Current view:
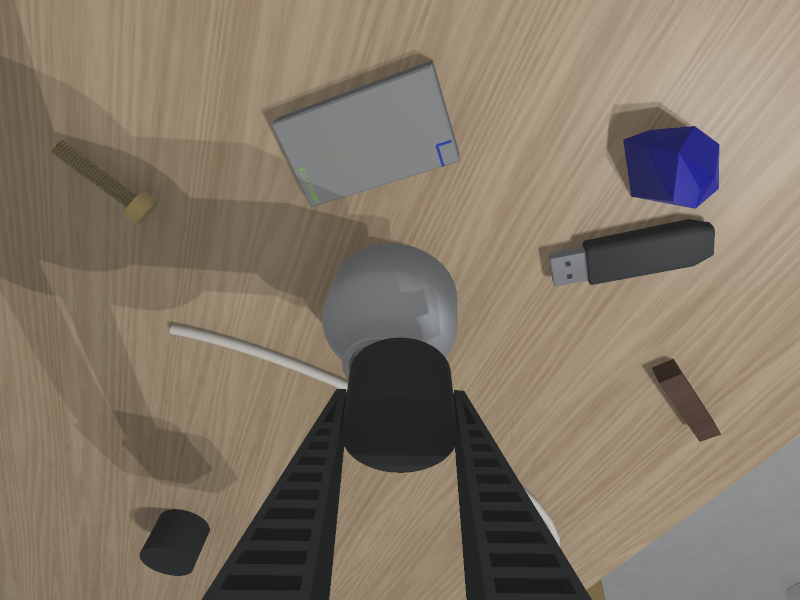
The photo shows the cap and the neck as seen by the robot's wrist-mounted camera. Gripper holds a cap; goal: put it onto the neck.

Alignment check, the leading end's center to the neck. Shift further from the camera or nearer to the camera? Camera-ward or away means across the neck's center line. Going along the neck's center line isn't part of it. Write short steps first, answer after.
Leading end at (400, 375), neck at (381, 369)
Gap along the axis ≈ 4.9 mm
Pushed straight on, it lands at (401, 365)
Its miss has a component of 7.1 px nearer to the camera
Scale that way ≈ 2.25 px/mm
Offset = 7.1 / 2.25 = 3.2 mm
=> further
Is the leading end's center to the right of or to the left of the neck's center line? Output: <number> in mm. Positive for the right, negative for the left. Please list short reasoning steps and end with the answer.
Leading end at (400, 375), neck at (381, 369)
Gap along the axis ≈ 4.9 mm
Pushed straight on, it lands at (401, 365)
Its miss has a component of 19.7 px to the right
Scale that way ≈ 3.05 px/mm
Offset = 19.7 / 3.05 = 6.5 mm
=> 6.5
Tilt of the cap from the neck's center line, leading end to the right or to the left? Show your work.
Leading end at (400, 375)
20 mm back along its center line: (399, 425)
If it were straight, that would be at (393, 424)
The difference has a component of 6.3 px to the right
At about 3.52 px/mm, that's 6.3 / 3.52 = 1.8 mm
Its tail end leans asin(1.8 / 20) = 5° that way, so its leading end points to the left
=> left
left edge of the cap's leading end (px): (349, 370)
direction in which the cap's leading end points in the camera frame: [0.01, -0.58, 0.81]
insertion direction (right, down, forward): [0.10, -0.57, 0.82]
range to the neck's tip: 16.2 cm
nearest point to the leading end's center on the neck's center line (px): (379, 379)
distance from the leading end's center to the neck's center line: 7.2 mm
